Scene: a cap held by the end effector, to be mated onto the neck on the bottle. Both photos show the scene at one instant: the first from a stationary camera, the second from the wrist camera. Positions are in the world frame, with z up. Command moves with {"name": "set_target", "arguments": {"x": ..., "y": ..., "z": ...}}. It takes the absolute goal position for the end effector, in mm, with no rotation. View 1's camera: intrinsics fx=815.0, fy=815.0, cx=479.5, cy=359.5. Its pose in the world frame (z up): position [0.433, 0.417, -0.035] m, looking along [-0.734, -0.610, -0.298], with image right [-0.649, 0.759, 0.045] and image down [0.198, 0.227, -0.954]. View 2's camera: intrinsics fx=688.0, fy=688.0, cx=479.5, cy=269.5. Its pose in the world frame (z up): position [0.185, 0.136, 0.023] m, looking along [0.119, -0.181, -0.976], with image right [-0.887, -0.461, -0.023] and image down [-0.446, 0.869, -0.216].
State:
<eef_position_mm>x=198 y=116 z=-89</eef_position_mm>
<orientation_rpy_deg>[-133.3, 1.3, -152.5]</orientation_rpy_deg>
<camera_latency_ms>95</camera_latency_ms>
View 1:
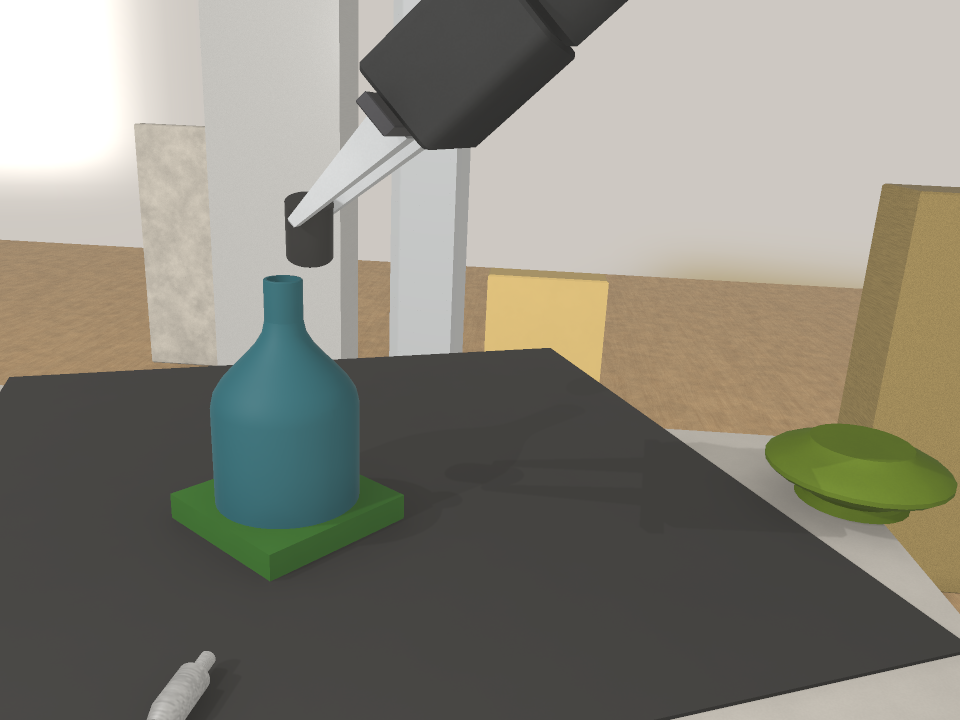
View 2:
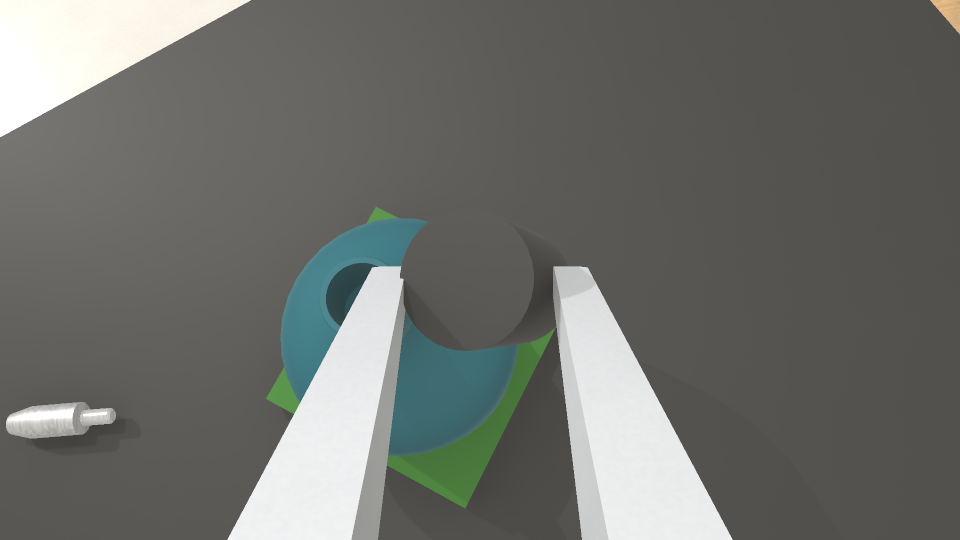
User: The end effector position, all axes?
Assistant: x=198 y=116 z=-89
